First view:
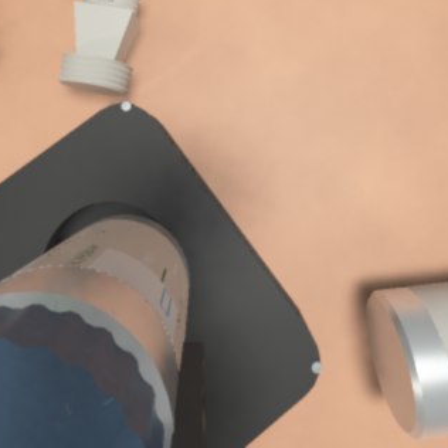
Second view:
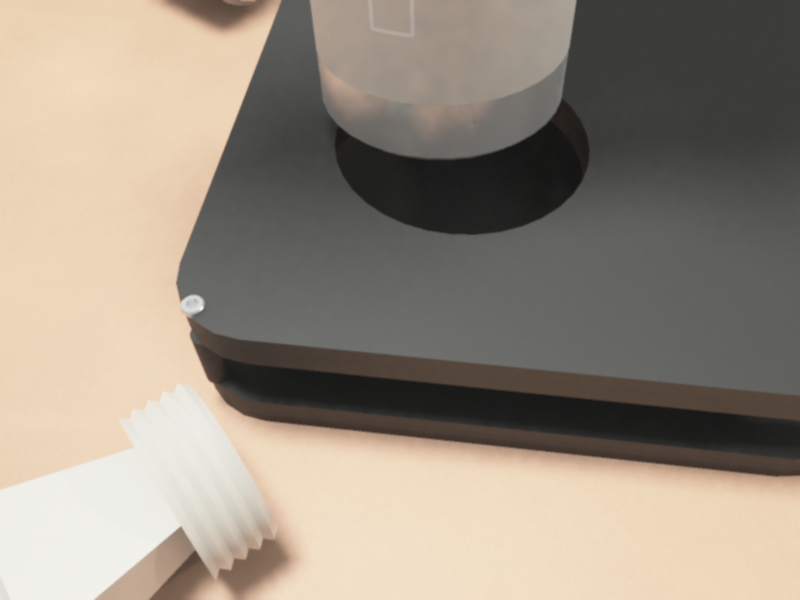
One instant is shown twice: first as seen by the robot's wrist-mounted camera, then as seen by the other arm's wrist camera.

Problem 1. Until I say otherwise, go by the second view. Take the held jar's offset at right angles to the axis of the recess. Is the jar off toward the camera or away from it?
away
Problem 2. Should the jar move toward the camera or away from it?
toward
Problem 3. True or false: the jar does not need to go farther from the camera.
True
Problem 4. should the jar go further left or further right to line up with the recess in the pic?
further right
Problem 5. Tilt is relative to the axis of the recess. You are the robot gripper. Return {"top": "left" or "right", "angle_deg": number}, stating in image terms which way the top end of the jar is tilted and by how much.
{"top": "left", "angle_deg": 2}
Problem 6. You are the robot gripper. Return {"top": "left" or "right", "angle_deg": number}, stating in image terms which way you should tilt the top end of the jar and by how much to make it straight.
{"top": "right", "angle_deg": 2}
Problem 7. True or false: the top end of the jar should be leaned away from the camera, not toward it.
False
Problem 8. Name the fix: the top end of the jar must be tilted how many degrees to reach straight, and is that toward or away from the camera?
4 degrees toward the camera
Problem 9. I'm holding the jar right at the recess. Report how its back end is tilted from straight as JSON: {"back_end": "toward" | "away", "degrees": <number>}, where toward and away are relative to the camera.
{"back_end": "away", "degrees": 4}
